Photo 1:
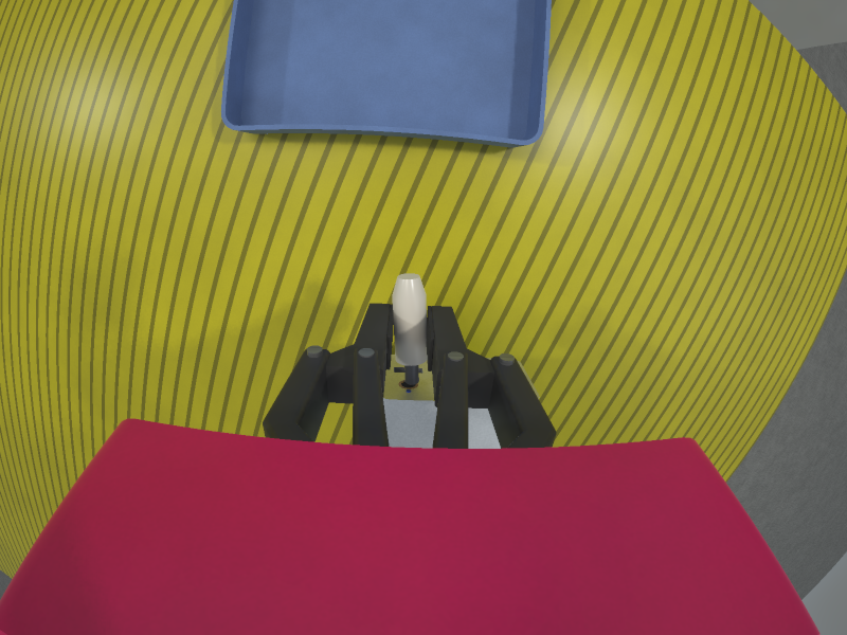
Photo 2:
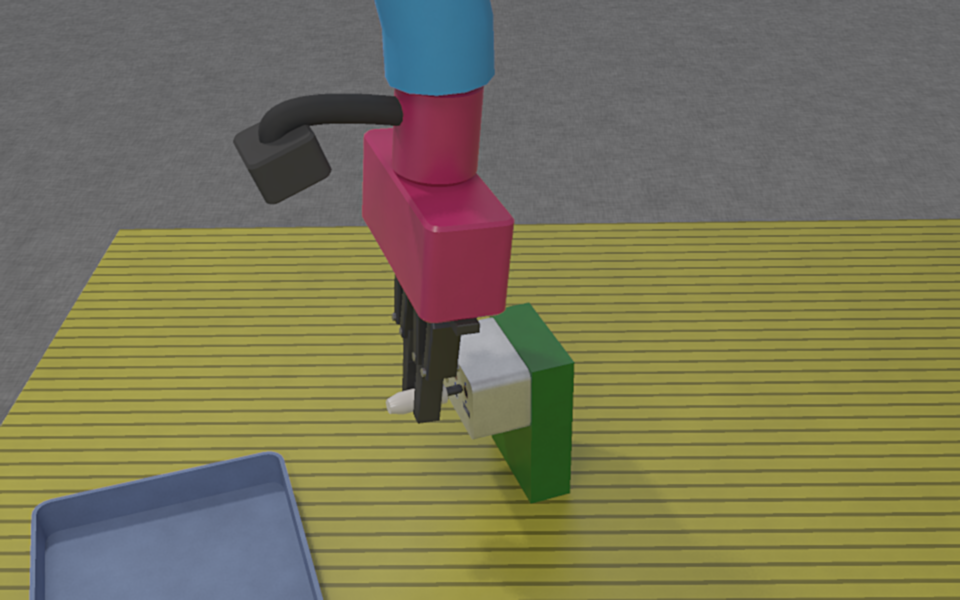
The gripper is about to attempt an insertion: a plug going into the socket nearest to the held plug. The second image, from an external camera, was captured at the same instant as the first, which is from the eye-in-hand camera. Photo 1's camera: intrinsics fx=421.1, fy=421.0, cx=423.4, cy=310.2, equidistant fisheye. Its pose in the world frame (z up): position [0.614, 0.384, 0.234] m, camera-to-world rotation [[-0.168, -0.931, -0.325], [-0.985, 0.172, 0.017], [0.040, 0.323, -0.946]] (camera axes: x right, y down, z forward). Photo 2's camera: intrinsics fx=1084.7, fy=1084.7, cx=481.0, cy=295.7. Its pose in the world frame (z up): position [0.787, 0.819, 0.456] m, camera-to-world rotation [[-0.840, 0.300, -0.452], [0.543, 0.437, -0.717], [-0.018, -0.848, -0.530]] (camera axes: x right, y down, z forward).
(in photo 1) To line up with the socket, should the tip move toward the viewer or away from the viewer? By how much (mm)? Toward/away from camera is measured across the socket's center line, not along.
Away, 2.2 mm

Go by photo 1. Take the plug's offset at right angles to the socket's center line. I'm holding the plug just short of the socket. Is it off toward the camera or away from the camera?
It's off toward the camera.

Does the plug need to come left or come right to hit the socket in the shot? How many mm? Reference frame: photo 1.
Left, 1.5 mm

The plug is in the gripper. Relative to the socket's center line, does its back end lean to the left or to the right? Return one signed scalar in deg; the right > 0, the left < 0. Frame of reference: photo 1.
-4

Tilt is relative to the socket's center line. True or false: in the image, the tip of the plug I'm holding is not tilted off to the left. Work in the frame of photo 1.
True

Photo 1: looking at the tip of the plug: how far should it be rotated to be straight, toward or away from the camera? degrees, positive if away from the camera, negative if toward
-2°

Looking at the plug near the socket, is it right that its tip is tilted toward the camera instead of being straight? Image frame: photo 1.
No
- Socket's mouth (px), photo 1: (408, 384)
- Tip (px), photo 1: (412, 382)
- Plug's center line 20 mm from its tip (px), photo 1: (410, 337)
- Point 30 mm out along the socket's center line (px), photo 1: (411, 314)
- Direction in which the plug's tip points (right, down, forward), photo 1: [0.02, 0.94, 0.35]
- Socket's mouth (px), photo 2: (465, 391)
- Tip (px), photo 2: (461, 388)
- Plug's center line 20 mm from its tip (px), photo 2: (428, 396)
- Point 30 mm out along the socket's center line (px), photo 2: (415, 403)
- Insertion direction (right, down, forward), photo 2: [0.94, -0.19, 0.28]
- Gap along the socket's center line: 2.0 mm
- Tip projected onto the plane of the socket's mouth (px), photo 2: (464, 387)
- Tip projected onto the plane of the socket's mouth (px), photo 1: (412, 387)
